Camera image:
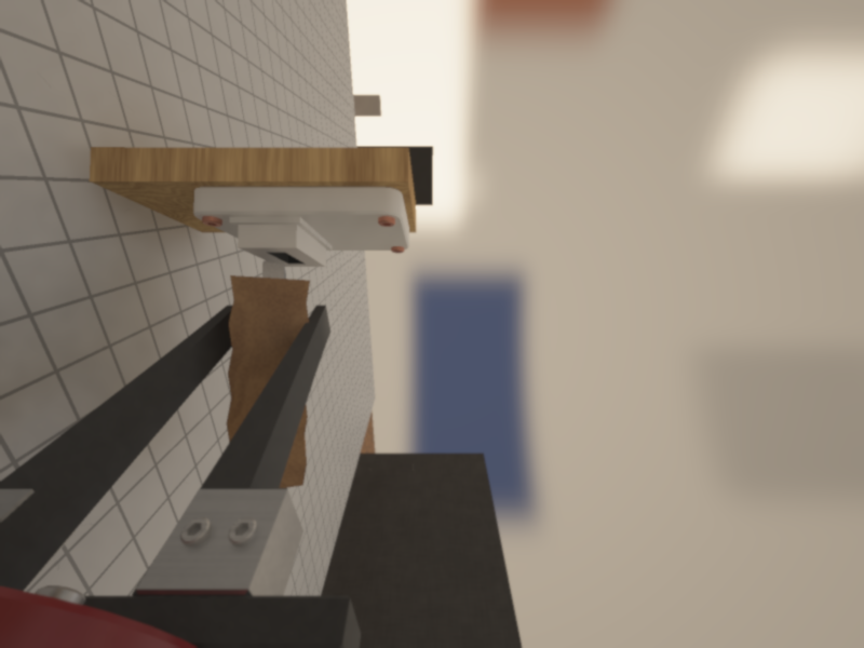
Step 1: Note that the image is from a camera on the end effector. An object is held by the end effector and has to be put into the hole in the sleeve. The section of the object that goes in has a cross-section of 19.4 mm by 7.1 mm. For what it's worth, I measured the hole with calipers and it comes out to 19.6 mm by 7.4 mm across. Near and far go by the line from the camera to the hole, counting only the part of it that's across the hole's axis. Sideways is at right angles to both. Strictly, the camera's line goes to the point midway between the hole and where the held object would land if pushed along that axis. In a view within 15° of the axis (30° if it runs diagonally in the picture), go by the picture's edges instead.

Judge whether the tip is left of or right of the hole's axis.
Left
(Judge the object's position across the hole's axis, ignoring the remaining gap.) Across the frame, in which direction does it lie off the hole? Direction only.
left
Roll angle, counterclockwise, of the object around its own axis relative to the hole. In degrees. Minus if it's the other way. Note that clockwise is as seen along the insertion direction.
-22
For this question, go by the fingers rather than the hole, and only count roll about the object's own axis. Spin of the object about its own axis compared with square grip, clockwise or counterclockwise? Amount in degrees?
Clockwise, 22 degrees
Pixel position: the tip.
(275, 266)
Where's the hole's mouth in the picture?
(287, 258)
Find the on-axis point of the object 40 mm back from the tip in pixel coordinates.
(273, 368)
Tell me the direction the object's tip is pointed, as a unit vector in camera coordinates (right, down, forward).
[0.01, -1.00, 0.03]
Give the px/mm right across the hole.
2.7
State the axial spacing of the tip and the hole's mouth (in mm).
4 mm
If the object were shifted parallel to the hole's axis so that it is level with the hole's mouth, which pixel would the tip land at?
(275, 256)
